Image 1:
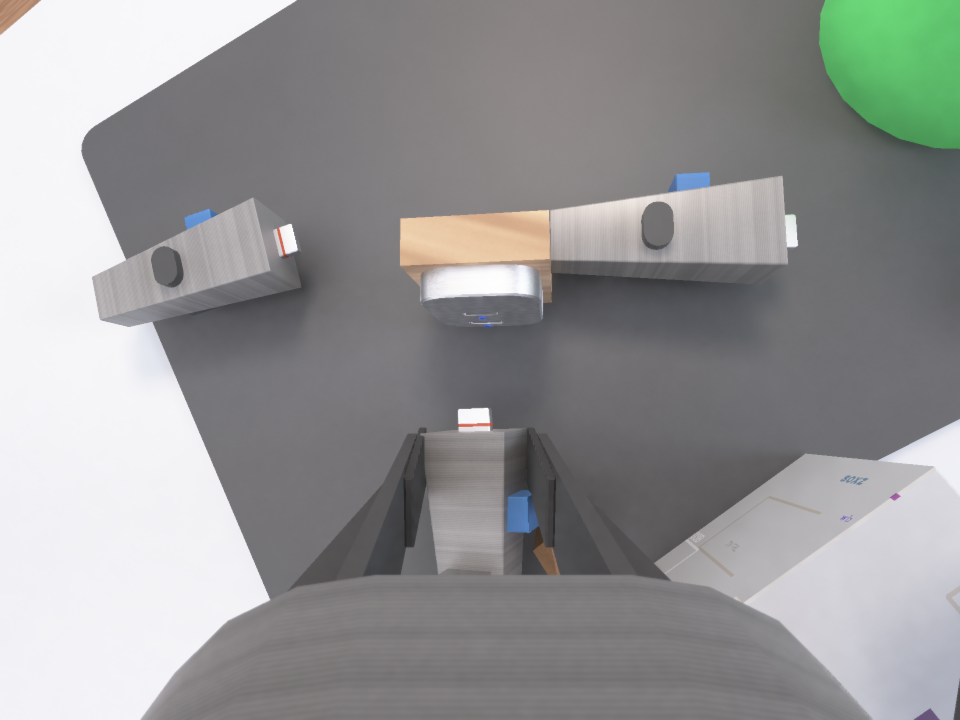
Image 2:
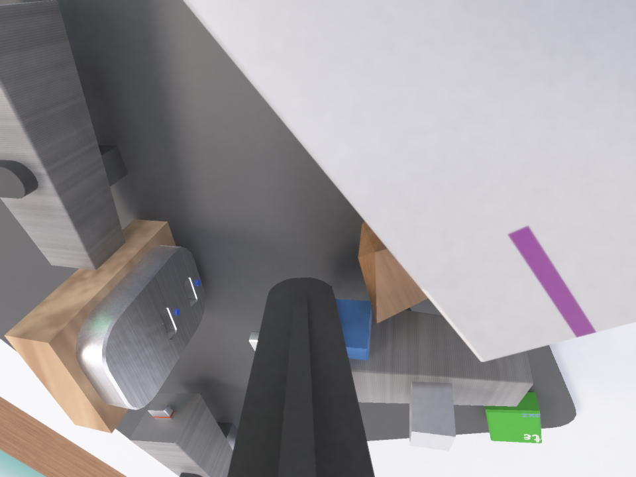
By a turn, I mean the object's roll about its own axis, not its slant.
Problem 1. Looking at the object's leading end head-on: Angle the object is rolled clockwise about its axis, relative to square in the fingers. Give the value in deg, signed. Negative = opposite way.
23
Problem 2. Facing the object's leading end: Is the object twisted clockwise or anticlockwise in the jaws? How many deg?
Clockwise, 23°
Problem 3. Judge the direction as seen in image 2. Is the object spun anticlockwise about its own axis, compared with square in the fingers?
Yes
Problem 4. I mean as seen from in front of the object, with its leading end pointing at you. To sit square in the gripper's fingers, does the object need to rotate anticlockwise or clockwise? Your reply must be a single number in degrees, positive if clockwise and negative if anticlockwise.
-23
